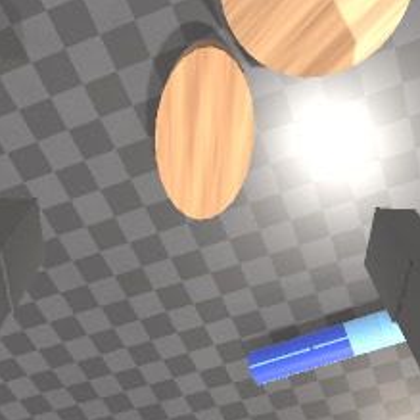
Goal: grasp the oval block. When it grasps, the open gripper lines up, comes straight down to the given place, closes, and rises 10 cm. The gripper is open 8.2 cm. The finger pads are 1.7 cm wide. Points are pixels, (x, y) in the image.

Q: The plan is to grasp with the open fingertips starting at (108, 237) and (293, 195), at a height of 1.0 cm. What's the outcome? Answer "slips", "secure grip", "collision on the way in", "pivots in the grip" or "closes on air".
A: slips
